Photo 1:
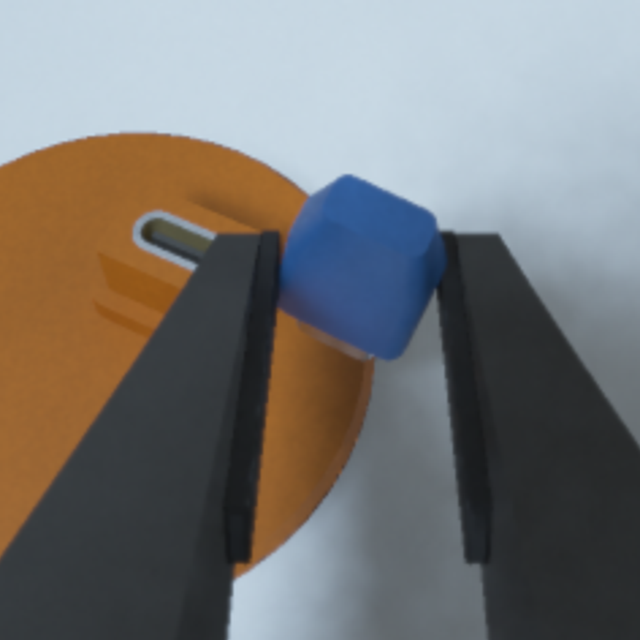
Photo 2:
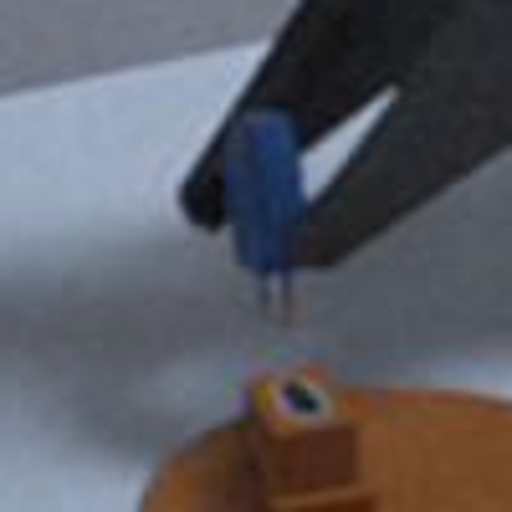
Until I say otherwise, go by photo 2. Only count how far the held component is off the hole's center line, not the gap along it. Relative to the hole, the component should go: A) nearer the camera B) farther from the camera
A

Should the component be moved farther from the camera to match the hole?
No

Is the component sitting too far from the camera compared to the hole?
Yes

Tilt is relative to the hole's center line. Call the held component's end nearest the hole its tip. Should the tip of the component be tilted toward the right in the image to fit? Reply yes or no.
no

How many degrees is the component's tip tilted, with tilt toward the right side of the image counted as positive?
3°

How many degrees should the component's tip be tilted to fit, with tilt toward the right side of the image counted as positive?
-3°

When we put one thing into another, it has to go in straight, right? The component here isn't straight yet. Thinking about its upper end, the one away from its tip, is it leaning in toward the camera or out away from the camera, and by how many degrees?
Out away from the camera, 10 degrees.

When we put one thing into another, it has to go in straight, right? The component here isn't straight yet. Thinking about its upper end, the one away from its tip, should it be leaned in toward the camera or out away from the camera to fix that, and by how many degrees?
In toward the camera, 10 degrees.

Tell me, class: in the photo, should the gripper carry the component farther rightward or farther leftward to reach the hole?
It should carry it farther rightward.

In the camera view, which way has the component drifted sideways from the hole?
To the left
